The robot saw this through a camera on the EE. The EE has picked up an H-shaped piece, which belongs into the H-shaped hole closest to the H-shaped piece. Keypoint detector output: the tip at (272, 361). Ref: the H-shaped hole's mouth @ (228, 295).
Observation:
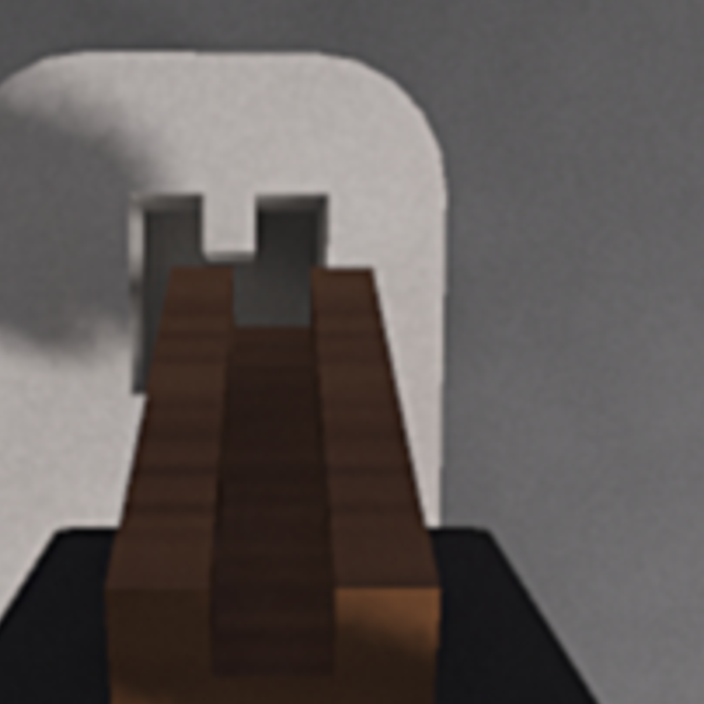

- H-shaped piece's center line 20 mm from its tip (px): (272, 463)
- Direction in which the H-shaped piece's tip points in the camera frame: [0.00, -0.47, 0.88]
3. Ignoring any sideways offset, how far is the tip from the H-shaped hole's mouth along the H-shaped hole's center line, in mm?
Can't tell exactly from nearly end-on: roughly 0 to 14 mm. A side view would settle it.
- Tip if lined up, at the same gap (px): (226, 290)
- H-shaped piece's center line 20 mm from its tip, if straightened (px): (276, 365)
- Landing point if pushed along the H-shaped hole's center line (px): (270, 360)
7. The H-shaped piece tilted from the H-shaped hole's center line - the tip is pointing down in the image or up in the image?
Up
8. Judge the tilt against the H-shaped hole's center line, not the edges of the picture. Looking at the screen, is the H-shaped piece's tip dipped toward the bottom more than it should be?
No
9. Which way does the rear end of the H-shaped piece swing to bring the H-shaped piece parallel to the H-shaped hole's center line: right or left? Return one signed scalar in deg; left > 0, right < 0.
-1
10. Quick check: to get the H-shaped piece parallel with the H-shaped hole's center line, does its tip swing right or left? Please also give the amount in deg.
1 deg left
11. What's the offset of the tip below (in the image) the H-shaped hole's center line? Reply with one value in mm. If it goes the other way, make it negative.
5.6
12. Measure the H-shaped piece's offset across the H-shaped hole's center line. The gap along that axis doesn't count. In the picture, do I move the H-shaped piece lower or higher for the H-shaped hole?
Move it higher in the picture.
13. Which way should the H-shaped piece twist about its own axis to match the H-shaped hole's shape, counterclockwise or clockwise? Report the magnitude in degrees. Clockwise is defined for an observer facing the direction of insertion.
0 deg
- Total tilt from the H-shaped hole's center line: 19 deg
